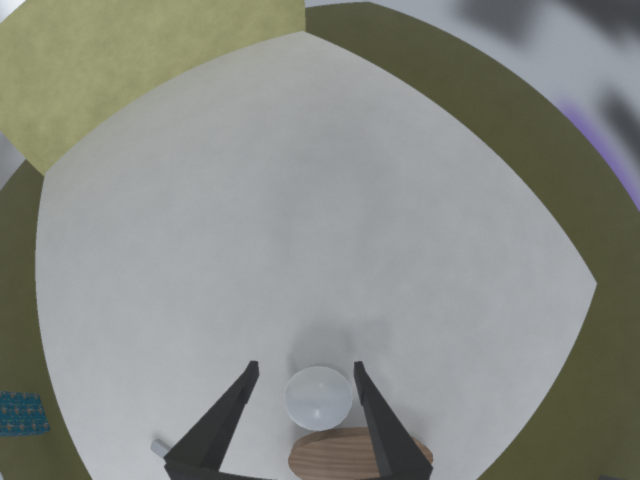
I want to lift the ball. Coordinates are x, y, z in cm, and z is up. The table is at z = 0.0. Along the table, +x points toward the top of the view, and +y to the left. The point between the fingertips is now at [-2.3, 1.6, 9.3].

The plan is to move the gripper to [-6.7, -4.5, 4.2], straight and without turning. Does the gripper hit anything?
Yes

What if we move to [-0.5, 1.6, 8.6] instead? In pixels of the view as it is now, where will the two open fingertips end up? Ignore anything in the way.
[261, 343] and [352, 343]

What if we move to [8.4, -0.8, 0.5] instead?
[303, 265] and [362, 264]

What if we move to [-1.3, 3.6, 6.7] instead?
[243, 351] and [324, 353]

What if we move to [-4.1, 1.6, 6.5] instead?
[266, 387] and [349, 387]
